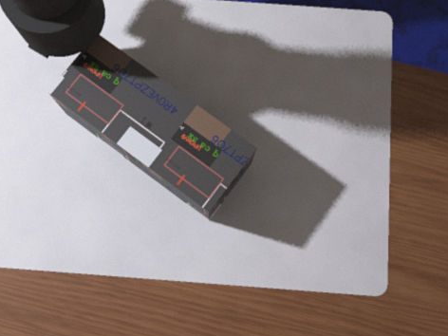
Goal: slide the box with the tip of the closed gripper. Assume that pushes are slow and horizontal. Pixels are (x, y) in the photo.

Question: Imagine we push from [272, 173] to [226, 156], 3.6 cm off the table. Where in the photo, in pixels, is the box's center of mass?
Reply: [154, 130]

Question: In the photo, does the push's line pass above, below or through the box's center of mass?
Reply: Through it

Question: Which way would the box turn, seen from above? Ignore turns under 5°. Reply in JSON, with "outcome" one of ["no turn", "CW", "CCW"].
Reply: {"outcome": "no turn"}
